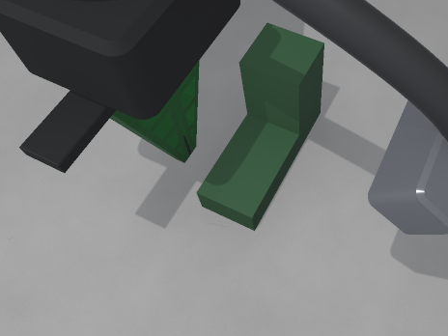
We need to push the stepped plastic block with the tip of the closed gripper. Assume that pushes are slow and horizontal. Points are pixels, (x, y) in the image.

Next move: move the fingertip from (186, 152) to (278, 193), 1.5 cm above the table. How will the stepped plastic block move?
It slides, and turns counterclockwise by about 45° (seen from above).
